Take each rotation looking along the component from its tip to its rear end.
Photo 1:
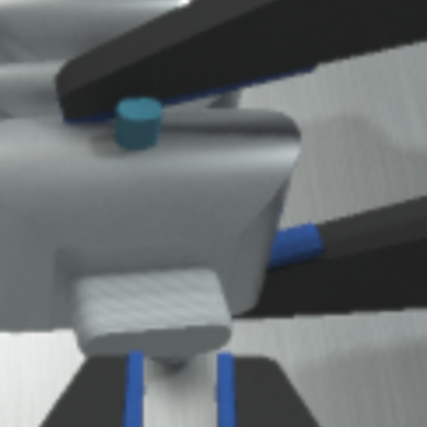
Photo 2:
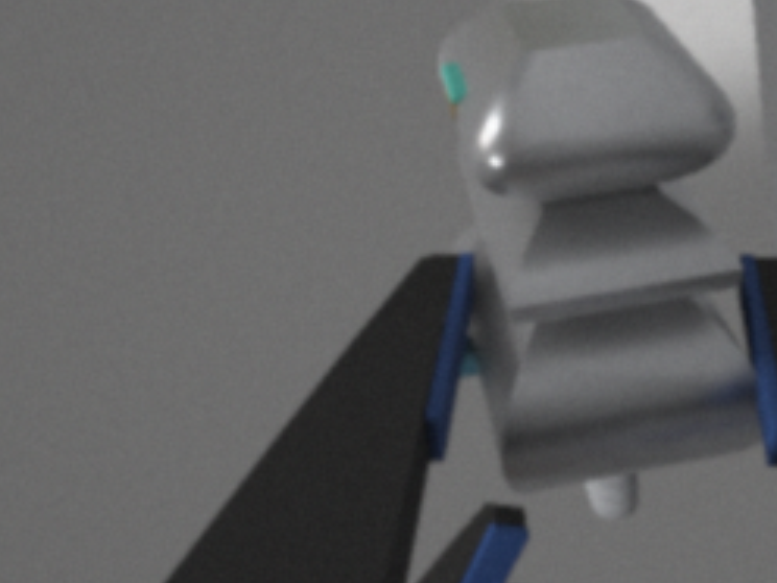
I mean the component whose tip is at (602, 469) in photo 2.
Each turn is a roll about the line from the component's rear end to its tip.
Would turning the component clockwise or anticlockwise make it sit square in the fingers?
anticlockwise

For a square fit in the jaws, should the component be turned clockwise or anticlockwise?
anticlockwise
